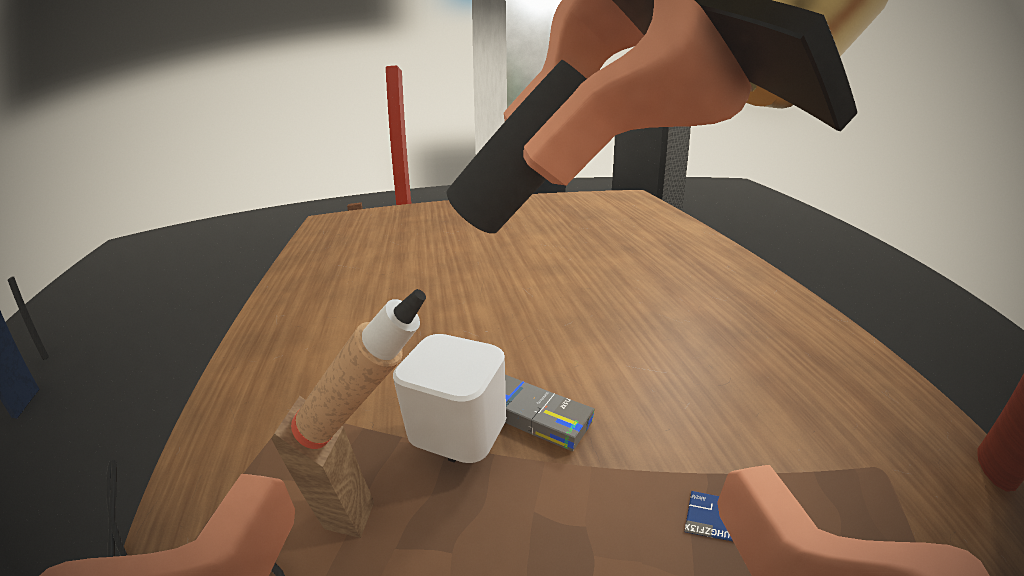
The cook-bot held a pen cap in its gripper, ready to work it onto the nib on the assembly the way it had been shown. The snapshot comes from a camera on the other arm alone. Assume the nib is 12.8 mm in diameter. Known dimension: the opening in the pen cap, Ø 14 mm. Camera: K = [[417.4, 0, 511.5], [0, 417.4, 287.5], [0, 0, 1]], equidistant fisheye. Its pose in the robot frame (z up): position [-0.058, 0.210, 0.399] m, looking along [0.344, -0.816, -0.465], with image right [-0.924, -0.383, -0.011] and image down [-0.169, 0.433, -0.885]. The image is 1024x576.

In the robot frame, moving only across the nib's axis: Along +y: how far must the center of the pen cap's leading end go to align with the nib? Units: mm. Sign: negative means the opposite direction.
7.6
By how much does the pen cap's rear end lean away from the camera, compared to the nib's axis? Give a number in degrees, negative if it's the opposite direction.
0
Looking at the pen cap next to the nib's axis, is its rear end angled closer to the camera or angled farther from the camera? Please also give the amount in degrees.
0°
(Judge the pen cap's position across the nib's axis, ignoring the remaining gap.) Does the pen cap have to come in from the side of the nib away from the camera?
Yes
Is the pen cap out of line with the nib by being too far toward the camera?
No
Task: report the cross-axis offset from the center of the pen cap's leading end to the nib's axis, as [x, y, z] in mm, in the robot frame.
[-5.0, 7.6, -2.2]
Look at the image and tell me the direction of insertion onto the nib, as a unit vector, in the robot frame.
[0.63, 0.19, -0.75]
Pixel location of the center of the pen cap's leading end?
(472, 210)
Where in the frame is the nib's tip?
(420, 294)
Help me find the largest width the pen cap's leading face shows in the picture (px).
65
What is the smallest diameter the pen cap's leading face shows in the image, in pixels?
22
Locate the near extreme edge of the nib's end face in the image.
(417, 297)
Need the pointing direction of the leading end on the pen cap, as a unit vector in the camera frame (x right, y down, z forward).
[-0.65, 0.64, 0.41]
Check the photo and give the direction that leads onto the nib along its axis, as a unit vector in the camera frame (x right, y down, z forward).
[-0.65, 0.64, 0.41]
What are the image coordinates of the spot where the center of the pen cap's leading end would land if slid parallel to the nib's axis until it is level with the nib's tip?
(419, 273)
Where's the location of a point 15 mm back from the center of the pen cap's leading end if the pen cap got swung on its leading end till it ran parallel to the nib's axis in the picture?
(508, 169)
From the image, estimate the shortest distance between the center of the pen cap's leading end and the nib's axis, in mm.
9.3
